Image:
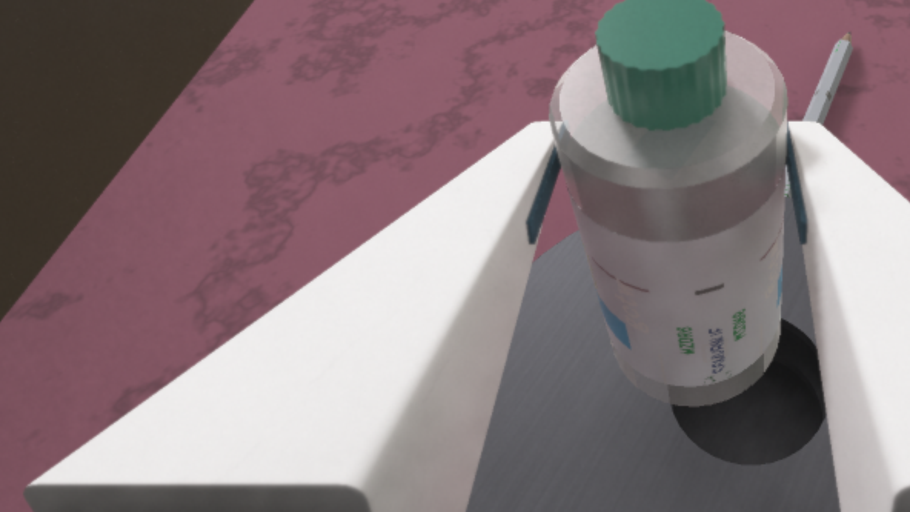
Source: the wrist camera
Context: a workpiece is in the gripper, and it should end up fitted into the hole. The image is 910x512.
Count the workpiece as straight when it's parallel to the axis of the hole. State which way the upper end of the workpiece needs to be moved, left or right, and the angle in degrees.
Right, 2 degrees
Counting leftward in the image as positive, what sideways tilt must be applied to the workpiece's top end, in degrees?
-2°
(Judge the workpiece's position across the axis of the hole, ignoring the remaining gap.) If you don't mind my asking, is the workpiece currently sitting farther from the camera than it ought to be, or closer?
closer
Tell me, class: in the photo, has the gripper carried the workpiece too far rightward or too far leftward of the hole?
It has carried it too far leftward.
